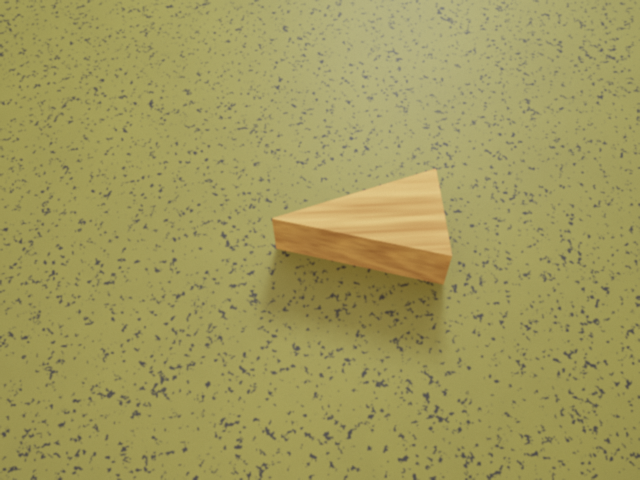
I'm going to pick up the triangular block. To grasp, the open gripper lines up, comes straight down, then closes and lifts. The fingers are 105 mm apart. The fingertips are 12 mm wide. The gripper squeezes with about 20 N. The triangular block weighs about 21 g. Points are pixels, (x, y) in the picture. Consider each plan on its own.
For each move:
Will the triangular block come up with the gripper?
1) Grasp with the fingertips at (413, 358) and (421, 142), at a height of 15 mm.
Yes
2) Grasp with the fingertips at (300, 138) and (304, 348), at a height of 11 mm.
Yes
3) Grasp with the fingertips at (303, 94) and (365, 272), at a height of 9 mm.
Yes
